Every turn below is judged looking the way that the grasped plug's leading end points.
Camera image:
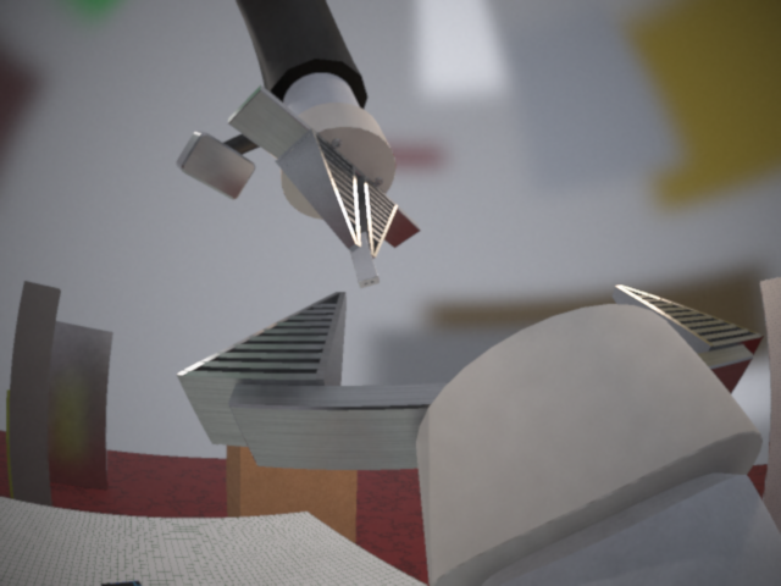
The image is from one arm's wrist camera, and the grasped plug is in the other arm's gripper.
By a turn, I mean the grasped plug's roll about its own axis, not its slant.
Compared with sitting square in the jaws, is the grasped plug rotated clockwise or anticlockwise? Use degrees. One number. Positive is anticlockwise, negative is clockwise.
29

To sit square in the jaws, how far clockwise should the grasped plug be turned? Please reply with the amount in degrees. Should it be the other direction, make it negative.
29
